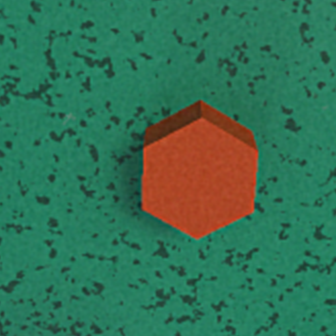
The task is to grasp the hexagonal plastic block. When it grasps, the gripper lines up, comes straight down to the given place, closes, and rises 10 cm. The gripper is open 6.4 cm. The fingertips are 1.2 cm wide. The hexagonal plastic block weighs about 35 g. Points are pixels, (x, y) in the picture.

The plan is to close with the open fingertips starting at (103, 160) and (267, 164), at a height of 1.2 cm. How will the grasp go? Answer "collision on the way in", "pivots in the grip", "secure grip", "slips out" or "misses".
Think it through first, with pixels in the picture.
Way in: clear.
The fingers overlap it by 1.2 cm from their tips.
Width at the pads: 4.2 cm
Once gripped, the pads press on it head-on.
Weight: about 35 g
Center of mass: (198, 169), 0.3 cm horizontally from the middle of where it's gripped
The pads can hold that.
Answer: secure grip
